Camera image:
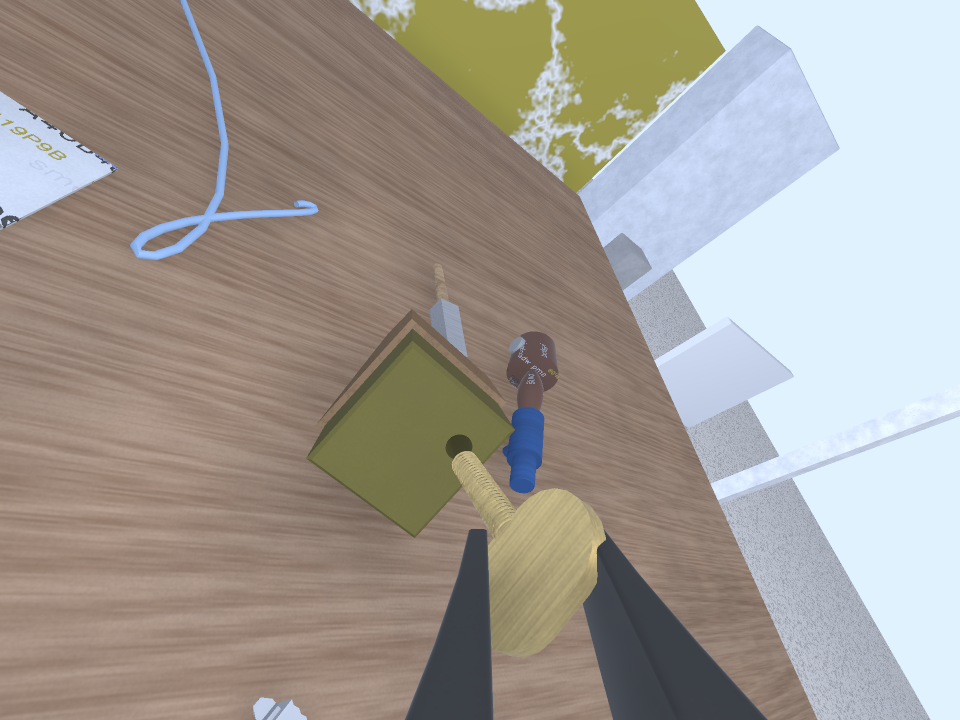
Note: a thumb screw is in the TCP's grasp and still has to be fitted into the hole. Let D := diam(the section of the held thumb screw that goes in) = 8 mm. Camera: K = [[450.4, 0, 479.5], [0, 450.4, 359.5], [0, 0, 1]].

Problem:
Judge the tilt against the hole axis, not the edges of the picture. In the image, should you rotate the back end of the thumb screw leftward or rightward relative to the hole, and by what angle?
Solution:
Leftward, 11°
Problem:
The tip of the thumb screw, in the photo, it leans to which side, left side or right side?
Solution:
left
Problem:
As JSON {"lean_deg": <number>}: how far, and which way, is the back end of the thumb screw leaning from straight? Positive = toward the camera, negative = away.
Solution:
{"lean_deg": -10}
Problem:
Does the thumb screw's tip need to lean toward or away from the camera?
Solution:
It needs to lean away from the camera.
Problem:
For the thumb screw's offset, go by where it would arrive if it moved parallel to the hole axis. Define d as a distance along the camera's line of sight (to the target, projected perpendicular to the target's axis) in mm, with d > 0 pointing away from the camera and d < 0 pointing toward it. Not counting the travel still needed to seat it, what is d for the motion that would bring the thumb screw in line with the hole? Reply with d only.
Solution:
-2
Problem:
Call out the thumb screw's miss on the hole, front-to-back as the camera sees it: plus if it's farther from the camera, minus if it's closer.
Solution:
+2 mm
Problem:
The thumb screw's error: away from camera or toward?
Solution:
Away from the camera.
